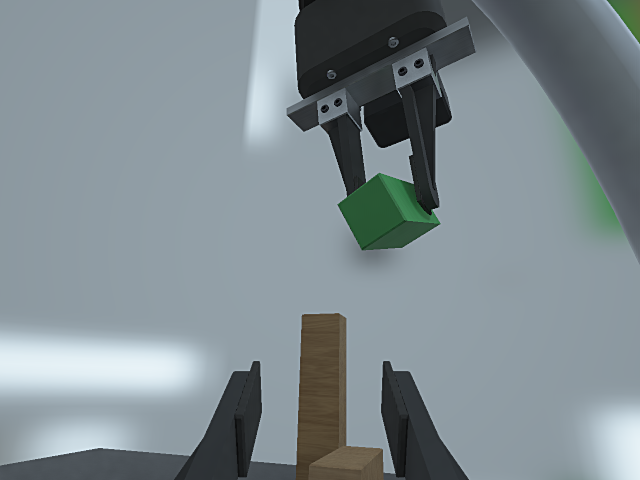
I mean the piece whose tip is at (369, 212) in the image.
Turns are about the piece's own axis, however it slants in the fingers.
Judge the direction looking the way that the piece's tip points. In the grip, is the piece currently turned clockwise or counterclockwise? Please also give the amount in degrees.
16 degrees clockwise

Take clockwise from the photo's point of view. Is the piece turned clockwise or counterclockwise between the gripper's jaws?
counterclockwise

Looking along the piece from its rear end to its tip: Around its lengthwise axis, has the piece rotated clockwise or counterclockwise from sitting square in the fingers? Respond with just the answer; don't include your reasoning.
clockwise

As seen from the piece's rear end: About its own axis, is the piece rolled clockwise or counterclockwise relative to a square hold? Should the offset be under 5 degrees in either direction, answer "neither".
clockwise
